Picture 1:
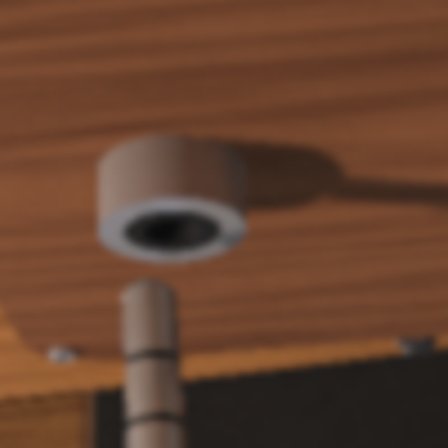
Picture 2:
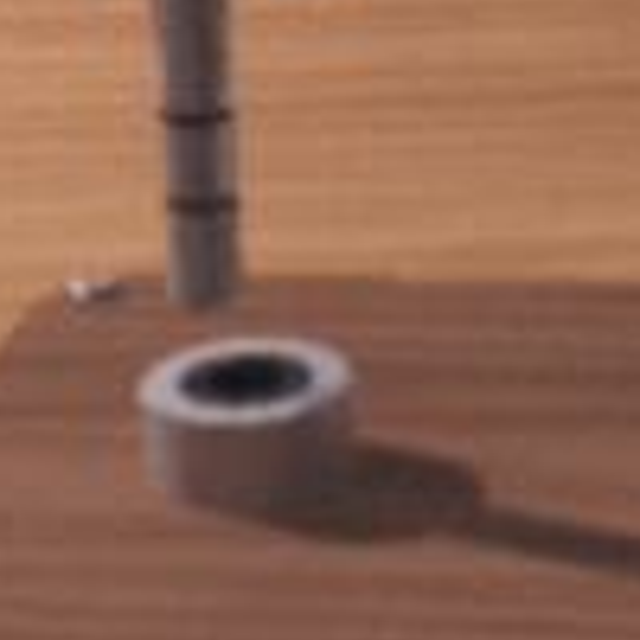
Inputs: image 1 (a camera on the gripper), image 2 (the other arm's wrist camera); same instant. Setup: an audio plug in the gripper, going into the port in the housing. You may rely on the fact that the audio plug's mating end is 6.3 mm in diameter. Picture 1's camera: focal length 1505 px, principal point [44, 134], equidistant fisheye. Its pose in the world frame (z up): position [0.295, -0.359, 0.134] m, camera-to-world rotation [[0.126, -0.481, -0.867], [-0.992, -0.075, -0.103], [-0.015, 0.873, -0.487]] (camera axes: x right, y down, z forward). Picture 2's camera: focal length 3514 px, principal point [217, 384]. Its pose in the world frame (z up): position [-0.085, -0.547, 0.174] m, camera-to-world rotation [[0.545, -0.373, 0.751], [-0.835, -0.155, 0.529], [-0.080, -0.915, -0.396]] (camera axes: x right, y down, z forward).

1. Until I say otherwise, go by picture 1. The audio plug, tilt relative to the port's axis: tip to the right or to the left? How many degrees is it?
2° left
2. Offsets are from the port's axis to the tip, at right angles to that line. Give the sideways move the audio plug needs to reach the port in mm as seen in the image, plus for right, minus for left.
+3 mm
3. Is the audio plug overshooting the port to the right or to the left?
left
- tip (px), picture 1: [148, 287]
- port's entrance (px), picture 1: [172, 231]
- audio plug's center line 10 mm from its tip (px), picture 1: [153, 367]
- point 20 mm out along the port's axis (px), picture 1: [176, 391]
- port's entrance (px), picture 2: [245, 379]
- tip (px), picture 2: [205, 300]
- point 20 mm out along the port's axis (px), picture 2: [226, 155]
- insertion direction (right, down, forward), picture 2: [0.08, 0.91, 0.40]
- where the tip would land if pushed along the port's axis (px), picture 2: [212, 377]
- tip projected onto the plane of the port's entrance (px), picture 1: [147, 232]
